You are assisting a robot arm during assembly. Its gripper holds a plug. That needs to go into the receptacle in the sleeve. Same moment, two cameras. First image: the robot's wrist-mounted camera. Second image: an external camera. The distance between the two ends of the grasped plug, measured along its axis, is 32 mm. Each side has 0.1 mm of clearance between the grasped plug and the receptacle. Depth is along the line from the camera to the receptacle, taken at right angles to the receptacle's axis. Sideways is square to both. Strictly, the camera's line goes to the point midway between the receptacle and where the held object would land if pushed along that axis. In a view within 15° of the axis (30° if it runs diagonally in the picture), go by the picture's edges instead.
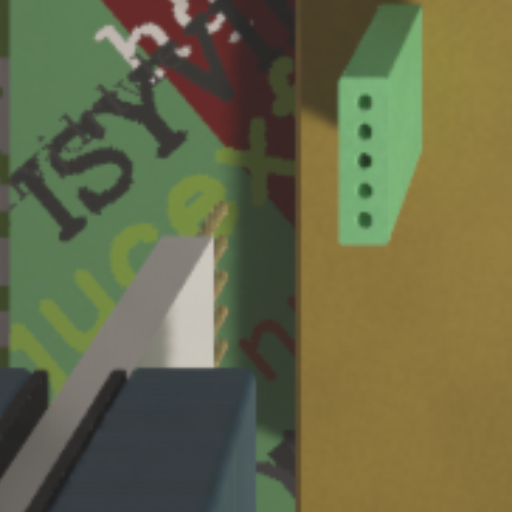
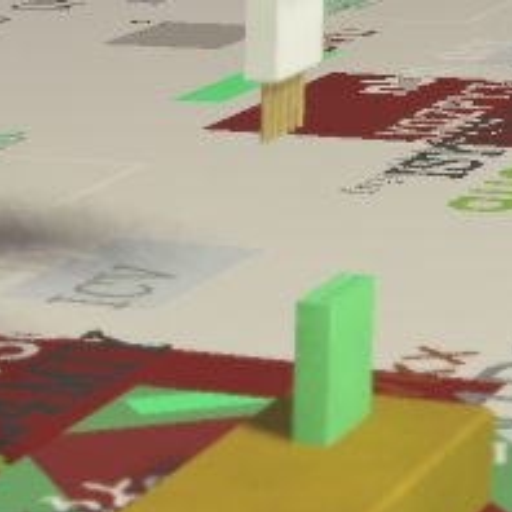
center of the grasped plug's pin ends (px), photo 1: (221, 276)
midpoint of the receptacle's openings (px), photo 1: (363, 161)
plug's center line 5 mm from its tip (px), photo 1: (196, 319)
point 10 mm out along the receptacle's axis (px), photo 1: (334, 227)
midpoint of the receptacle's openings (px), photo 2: (336, 288)
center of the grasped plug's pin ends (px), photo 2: (281, 134)
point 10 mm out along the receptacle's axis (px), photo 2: (339, 196)
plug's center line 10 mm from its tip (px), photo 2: (284, 39)
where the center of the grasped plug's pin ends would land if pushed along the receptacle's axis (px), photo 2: (277, 283)
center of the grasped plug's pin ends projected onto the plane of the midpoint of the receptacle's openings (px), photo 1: (285, 161)

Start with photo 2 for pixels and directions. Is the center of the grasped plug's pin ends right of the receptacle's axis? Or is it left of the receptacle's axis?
left

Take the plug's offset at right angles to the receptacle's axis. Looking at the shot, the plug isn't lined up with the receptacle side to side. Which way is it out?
Left

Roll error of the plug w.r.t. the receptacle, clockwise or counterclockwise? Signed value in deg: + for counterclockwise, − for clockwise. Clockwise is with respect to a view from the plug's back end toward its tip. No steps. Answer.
0

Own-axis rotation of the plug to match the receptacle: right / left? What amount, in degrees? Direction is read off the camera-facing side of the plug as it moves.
0°
